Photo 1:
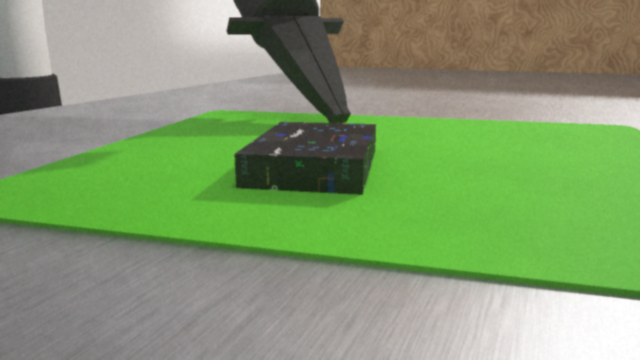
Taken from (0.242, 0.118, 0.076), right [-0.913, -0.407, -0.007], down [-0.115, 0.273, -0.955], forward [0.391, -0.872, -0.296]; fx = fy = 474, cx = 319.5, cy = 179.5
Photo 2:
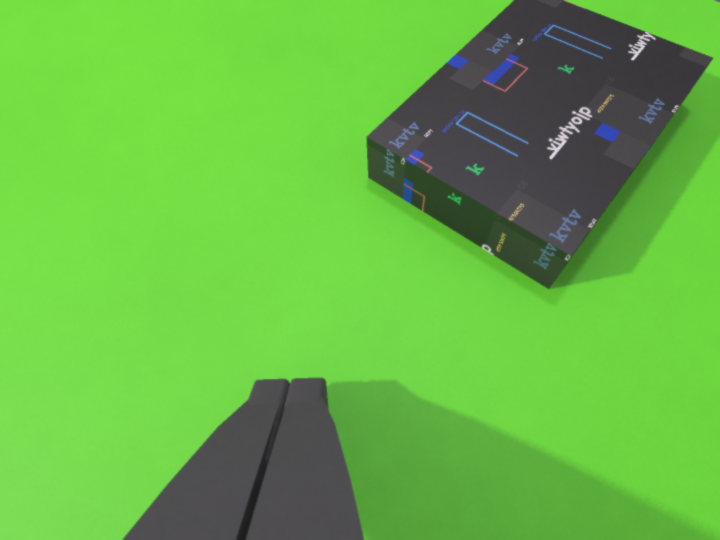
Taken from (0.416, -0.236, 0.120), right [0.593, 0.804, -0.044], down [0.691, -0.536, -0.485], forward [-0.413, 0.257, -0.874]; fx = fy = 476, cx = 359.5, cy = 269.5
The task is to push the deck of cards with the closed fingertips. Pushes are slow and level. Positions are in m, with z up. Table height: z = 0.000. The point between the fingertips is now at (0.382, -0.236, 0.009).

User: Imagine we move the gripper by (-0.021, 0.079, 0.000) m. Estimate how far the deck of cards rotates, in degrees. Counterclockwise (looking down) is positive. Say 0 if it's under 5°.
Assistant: 0

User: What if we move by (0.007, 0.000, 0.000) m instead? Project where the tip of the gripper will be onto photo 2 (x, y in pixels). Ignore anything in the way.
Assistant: (308, 422)

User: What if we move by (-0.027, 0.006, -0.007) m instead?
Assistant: (263, 311)

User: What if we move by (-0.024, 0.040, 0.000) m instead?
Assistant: (369, 240)
